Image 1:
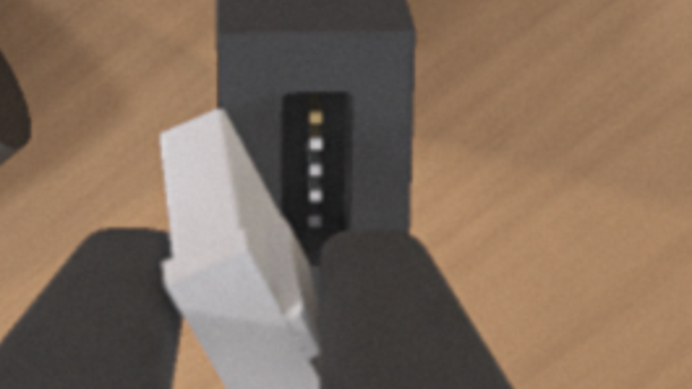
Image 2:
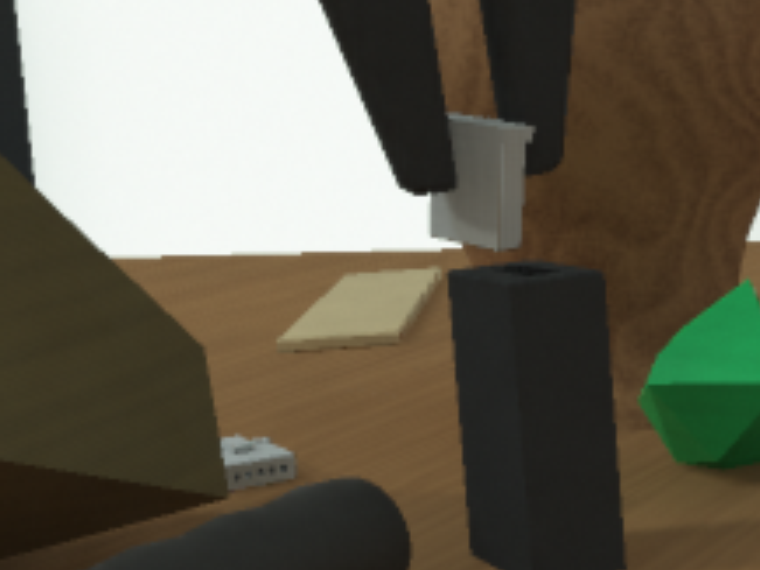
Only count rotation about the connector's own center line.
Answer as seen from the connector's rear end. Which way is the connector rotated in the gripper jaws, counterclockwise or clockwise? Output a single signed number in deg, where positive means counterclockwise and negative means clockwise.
23
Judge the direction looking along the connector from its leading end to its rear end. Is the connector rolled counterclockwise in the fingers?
No
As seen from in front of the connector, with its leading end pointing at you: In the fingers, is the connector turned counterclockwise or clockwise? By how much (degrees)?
Clockwise, 23 deg
